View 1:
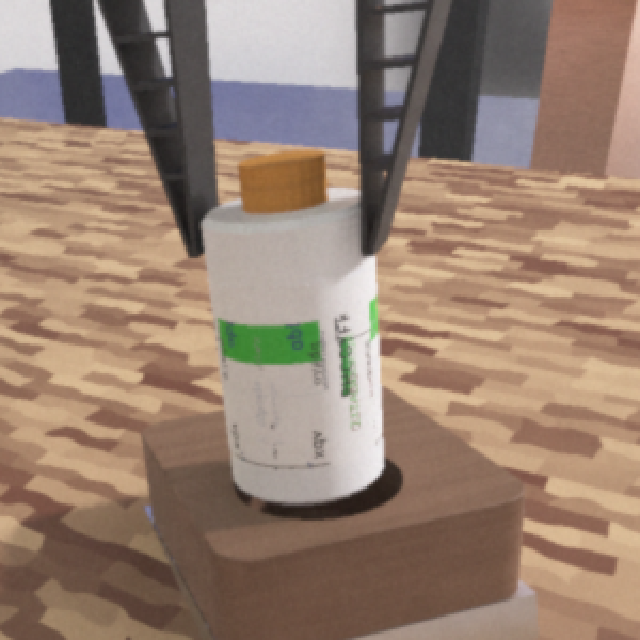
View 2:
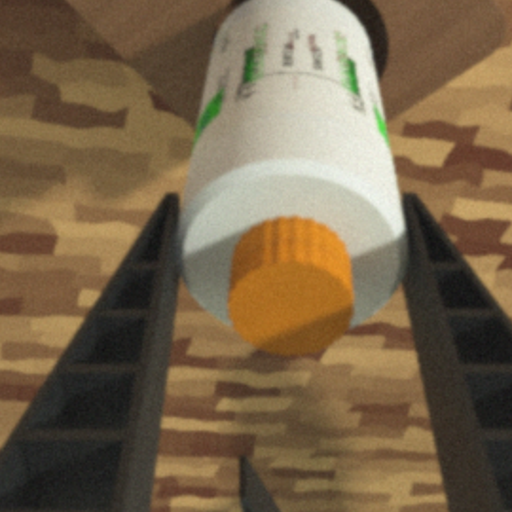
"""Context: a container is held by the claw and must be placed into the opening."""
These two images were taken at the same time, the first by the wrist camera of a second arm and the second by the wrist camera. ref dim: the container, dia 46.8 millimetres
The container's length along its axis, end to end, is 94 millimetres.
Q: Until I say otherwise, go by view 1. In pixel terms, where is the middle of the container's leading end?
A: (307, 472)
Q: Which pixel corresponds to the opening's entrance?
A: (317, 479)
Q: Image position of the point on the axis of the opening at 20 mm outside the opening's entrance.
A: (315, 421)
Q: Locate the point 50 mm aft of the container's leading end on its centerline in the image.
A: (294, 317)
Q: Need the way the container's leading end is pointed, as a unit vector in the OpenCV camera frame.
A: [0.14, 0.87, 0.47]
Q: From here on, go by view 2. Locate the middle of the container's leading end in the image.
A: (291, 58)
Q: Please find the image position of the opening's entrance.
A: (300, 51)
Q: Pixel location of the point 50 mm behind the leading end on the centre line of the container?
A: (291, 162)
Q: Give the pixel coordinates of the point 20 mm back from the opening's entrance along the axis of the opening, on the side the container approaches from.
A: (303, 85)
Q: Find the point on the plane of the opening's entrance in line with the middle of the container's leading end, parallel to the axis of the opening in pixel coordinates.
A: (291, 54)
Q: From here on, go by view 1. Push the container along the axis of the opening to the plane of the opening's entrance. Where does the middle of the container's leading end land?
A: (308, 480)
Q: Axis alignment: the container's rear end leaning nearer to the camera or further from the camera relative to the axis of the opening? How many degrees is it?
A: nearer, 0.4 deg
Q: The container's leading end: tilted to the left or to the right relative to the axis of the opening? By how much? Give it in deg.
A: right, 2.1 deg
